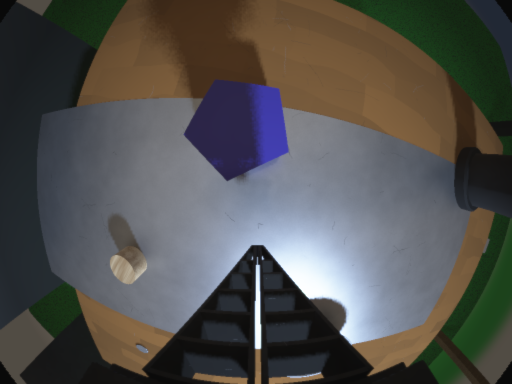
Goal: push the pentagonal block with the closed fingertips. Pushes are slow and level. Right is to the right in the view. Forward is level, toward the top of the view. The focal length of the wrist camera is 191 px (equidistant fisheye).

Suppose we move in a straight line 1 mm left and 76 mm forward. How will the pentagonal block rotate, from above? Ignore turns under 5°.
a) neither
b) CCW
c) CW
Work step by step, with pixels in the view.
The push goes from [257, 249] to [255, 134].
In the view, it goes mostly up.
The center of mass is at [240, 130].
The push's line passes right of the center of mass.
Pushing up, right of the center of mass, turns it counterclockwise.
Answer: b

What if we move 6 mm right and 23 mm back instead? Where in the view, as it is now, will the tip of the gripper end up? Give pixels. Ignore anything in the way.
[265, 276]

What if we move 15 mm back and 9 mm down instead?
[257, 262]

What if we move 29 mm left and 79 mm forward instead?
[213, 131]

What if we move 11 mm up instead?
[257, 256]

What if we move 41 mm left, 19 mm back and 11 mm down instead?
[205, 262]

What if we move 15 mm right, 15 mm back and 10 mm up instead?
[279, 274]

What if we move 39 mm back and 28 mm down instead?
[257, 274]
